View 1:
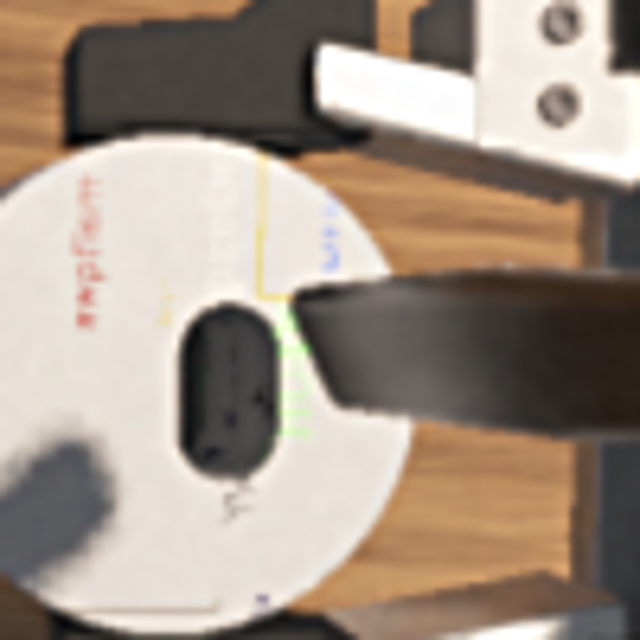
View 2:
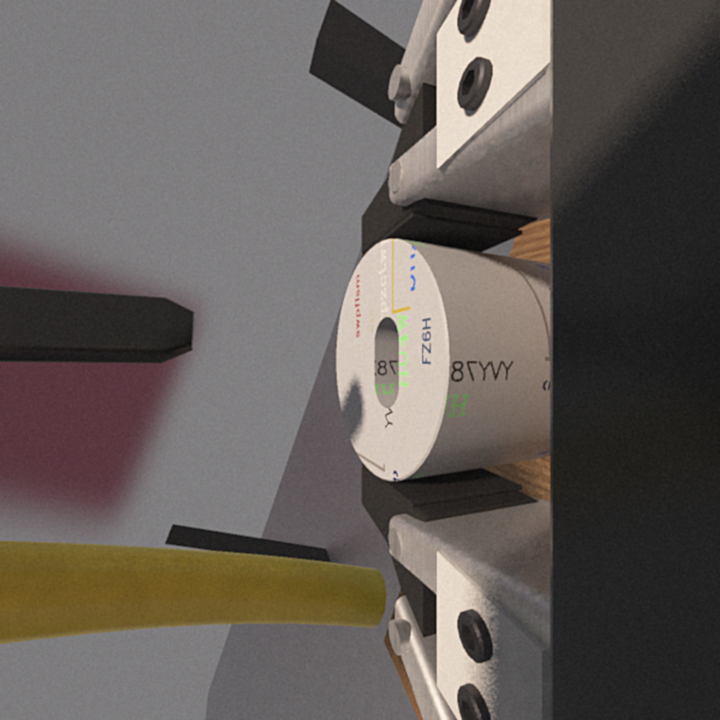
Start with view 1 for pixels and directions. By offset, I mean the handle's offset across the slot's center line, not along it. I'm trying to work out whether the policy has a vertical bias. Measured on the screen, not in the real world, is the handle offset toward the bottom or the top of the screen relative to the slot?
Top
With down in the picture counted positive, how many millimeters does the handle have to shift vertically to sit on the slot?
4.9 mm
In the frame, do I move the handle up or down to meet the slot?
down
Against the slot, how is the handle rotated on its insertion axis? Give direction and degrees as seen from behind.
Anticlockwise 26°
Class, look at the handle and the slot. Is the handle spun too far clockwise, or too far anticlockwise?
anticlockwise
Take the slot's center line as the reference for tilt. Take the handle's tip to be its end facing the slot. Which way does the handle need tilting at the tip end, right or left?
Left
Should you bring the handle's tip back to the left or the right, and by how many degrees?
The left, 2°
